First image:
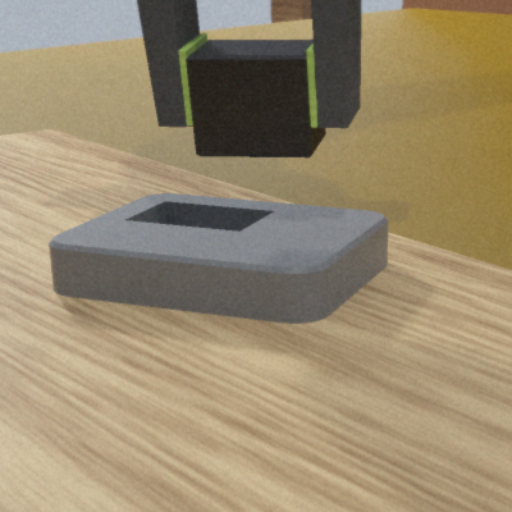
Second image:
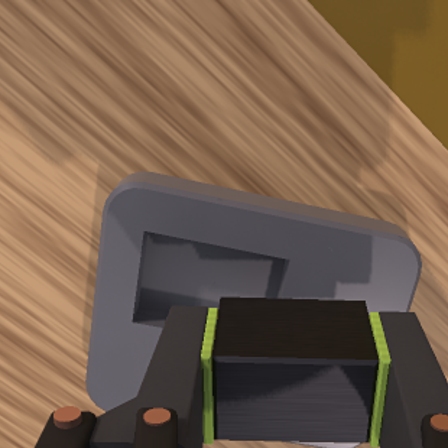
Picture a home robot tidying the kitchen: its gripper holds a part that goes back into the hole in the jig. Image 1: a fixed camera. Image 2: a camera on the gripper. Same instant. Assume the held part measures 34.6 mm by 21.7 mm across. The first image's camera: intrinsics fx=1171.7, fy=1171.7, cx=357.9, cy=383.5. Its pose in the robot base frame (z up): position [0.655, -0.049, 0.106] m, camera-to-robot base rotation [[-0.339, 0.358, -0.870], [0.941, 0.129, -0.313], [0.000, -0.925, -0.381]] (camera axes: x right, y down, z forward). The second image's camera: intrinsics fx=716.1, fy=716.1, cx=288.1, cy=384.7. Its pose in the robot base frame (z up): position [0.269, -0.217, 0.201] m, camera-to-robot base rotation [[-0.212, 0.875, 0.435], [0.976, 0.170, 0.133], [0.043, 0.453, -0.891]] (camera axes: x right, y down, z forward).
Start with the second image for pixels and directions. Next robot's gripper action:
Swing the part's rear end 6° nearer to the camera, pivoting on its leading end. Roll it 10° clockwise, as seen from its rear end. Move the part 21.3 mm to the left and 3.1 mm nearer to the camera. Then guide it straight in.
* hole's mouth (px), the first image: (200, 215)
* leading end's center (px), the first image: (262, 146)
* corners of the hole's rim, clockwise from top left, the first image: (124, 220), (165, 201), (275, 211), (239, 231)
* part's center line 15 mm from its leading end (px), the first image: (258, 96)
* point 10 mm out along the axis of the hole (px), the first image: (199, 183)
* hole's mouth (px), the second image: (209, 291)
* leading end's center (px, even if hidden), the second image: (291, 336)
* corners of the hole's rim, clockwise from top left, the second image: (143, 230), (290, 259), (270, 347), (132, 322)
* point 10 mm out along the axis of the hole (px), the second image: (207, 304)
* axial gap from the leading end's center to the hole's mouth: 22.6 mm
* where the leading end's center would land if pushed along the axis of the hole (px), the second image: (287, 304)
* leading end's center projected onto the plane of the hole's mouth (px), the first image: (264, 221)
